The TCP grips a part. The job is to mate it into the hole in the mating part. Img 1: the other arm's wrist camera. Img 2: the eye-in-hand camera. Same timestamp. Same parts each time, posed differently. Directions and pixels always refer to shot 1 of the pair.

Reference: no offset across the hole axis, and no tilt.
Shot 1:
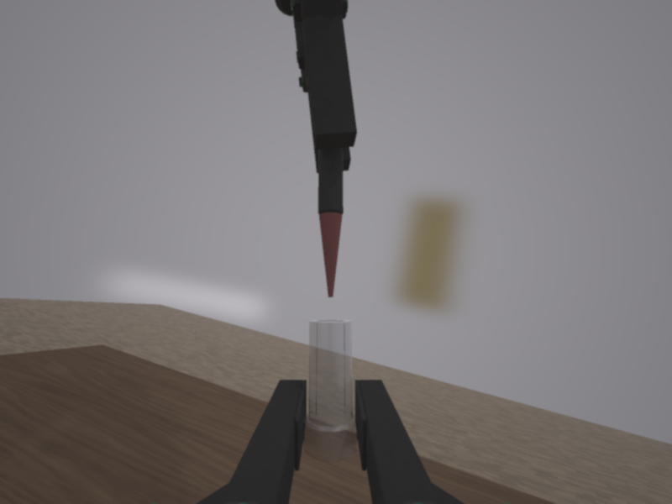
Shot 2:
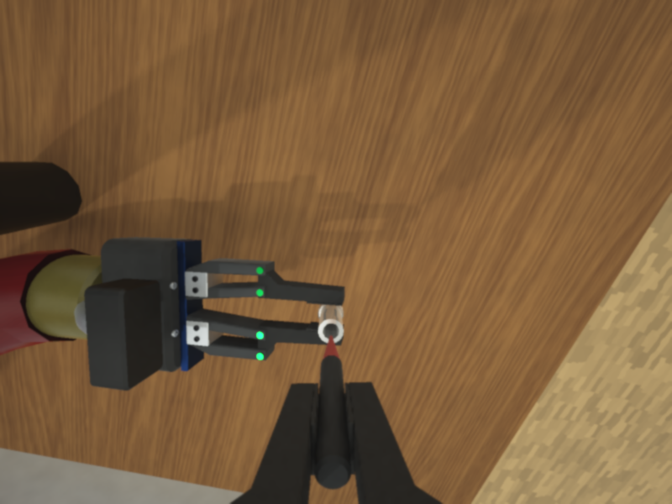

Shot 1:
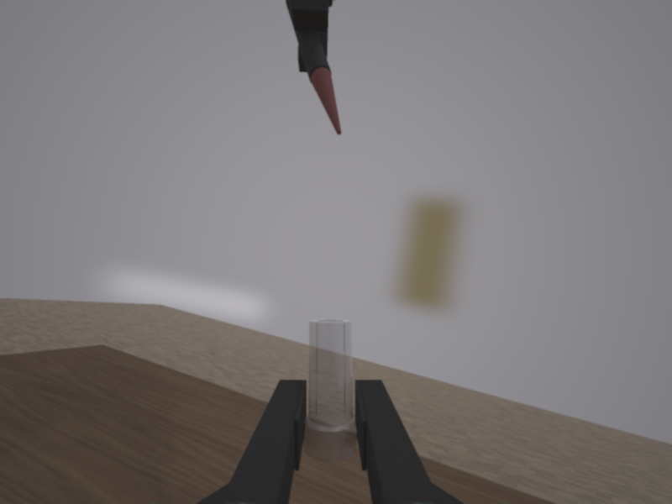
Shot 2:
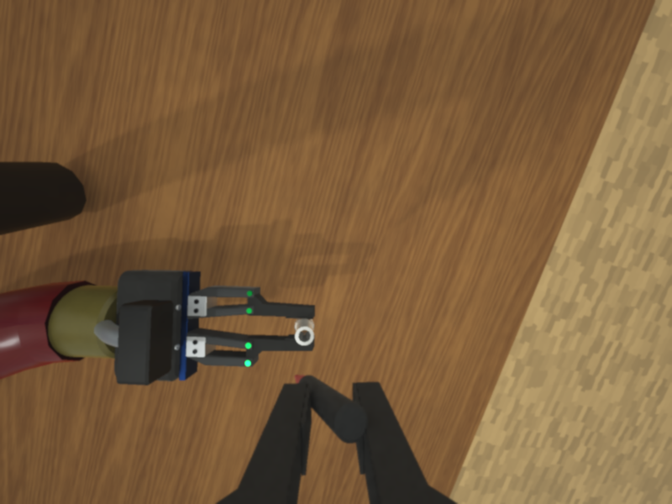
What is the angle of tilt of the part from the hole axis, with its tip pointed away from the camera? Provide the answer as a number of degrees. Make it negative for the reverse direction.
-11
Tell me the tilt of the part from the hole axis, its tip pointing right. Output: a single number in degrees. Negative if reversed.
14
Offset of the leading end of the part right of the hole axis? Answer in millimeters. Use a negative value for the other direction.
3.3
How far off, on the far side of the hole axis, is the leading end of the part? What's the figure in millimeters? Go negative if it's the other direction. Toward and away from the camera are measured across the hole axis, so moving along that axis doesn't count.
-4.9
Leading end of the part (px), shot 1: (339, 133)

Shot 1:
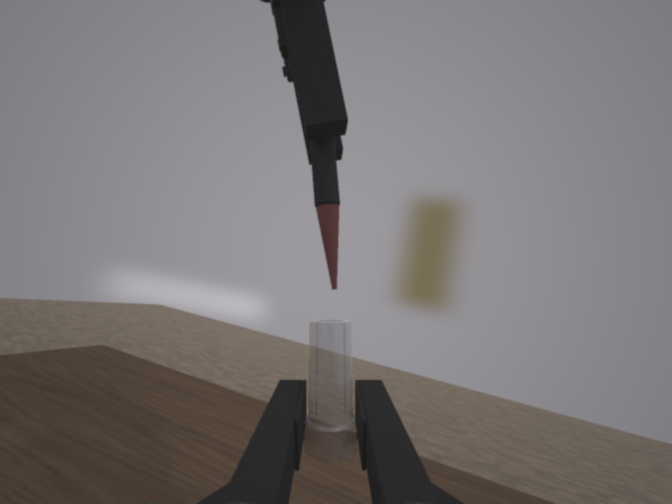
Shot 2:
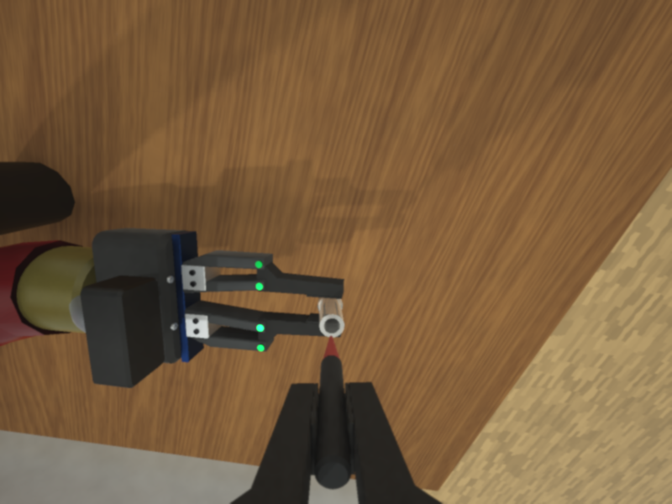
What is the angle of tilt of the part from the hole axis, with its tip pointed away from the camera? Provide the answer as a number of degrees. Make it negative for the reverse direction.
2
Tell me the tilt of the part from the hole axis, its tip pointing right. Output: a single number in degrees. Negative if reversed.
5
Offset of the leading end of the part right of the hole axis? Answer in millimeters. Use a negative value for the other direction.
1.4
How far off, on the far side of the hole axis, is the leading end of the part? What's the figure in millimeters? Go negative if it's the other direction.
-1.0
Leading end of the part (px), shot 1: (334, 289)

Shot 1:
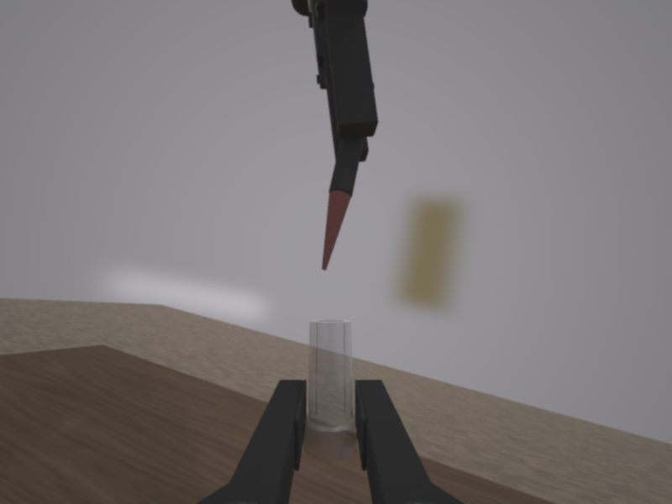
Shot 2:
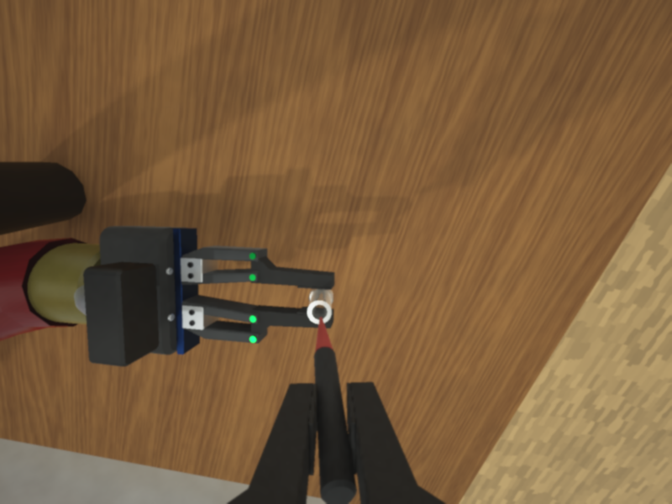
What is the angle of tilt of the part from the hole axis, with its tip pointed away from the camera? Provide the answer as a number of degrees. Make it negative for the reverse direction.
-5
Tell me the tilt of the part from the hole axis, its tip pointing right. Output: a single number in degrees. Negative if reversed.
-12
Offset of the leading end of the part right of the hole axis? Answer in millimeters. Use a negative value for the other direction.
-2.4
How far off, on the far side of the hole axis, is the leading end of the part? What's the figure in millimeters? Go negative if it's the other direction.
1.4
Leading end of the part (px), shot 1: (323, 269)

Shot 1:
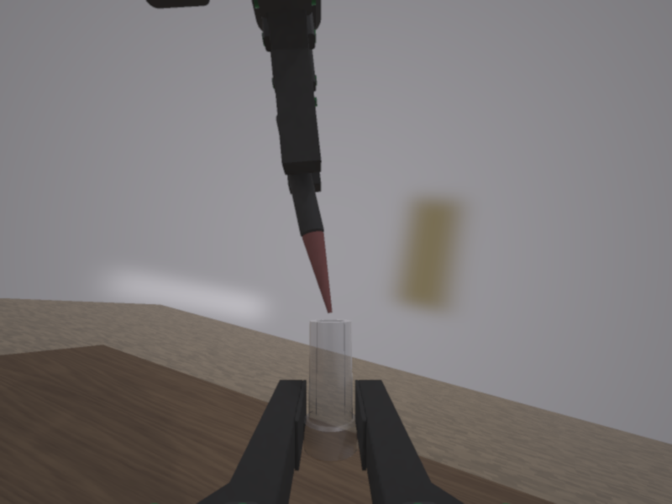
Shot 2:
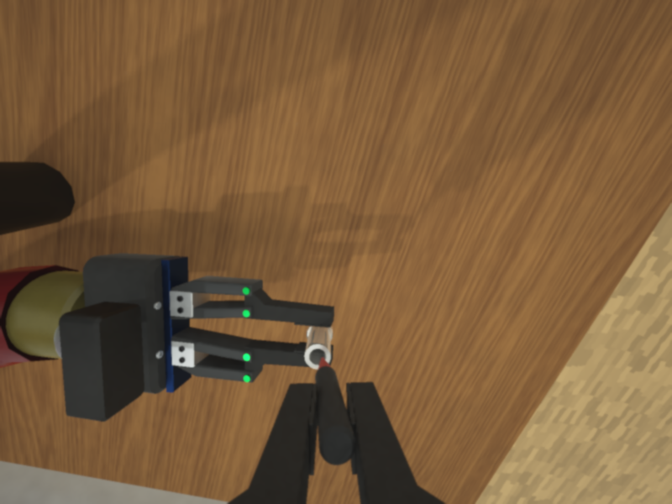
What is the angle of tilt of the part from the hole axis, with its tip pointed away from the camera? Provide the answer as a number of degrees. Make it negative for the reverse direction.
-4
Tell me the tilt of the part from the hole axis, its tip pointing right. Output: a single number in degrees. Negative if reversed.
13
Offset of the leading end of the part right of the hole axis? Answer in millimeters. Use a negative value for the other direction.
-0.2
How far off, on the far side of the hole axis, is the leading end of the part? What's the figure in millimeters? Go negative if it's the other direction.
2.9
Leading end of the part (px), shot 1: (330, 313)
